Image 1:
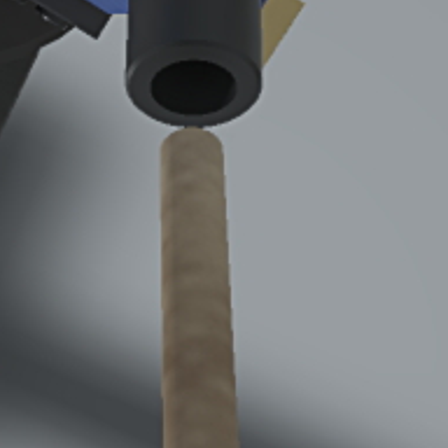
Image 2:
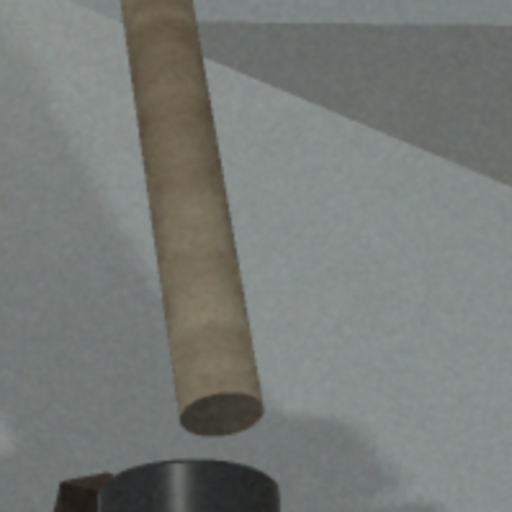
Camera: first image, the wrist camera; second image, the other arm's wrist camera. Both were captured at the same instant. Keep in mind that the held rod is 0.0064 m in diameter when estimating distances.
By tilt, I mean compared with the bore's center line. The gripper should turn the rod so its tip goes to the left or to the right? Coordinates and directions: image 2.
So the tip goes to the left.
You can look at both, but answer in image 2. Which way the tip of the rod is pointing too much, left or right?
It points too much to the right.
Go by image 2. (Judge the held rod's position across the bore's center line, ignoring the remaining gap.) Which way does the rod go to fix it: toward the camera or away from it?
Away from the camera, 2.9 mm.
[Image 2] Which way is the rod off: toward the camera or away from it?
Toward the camera, 2.9 mm.
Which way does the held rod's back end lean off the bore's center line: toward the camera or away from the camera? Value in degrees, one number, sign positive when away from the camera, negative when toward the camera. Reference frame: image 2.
8.8
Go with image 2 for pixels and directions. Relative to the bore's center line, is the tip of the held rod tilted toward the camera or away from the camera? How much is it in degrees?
Toward, 8.8 degrees
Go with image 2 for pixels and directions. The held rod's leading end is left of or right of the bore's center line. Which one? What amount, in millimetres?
Right, 2.7 mm
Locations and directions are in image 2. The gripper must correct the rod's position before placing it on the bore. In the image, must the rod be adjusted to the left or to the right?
To the left
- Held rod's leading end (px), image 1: (191, 151)
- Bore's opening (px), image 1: (193, 88)
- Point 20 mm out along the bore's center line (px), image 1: (191, 259)
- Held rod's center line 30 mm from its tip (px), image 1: (199, 388)
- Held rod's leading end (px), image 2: (221, 415)
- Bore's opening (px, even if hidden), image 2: (188, 488)
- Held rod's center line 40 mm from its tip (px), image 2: (161, 30)
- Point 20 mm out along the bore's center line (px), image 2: (183, 255)
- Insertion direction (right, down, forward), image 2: [0.02, 0.93, -0.37]
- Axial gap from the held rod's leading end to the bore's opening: 4.8 mm
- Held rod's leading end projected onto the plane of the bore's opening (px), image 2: (223, 474)
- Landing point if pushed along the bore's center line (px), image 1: (191, 113)
